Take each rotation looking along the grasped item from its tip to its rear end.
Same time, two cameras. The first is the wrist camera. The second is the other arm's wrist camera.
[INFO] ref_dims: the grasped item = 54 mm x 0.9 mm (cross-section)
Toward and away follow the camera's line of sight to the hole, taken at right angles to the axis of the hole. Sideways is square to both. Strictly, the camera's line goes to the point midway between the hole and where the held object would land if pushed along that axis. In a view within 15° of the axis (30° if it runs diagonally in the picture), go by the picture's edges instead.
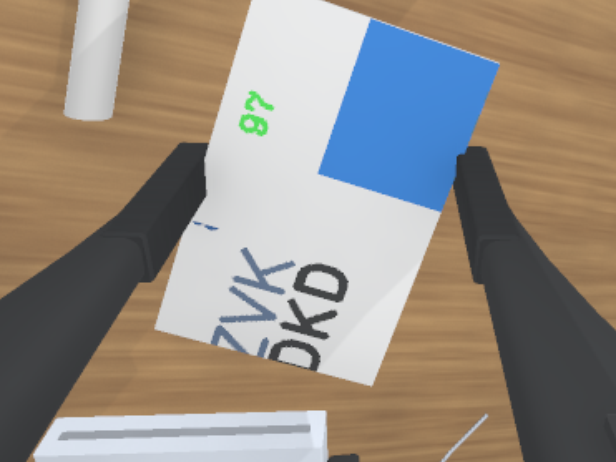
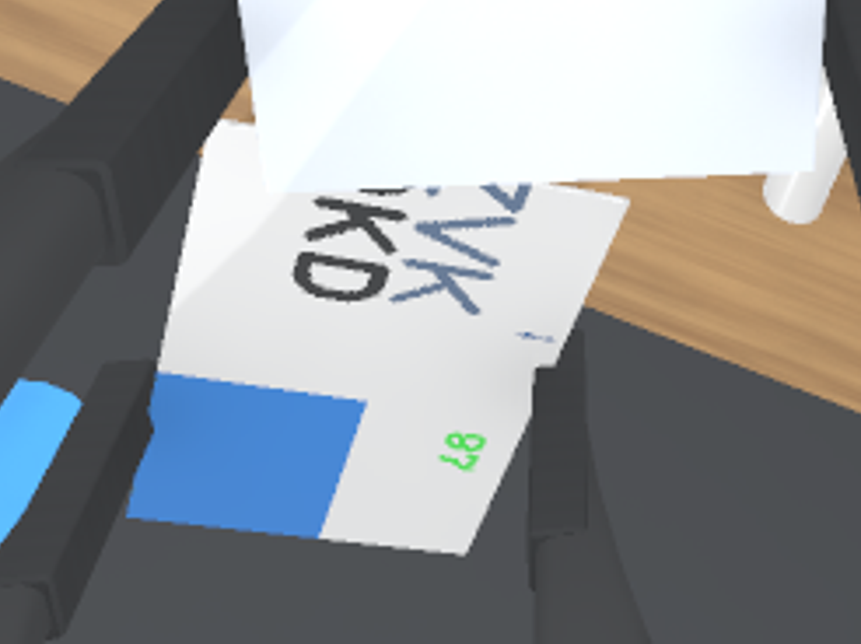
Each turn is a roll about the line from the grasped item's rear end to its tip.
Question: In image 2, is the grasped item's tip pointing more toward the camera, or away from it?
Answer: Toward

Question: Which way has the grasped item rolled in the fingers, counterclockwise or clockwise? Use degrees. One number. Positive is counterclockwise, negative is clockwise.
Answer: -1.3
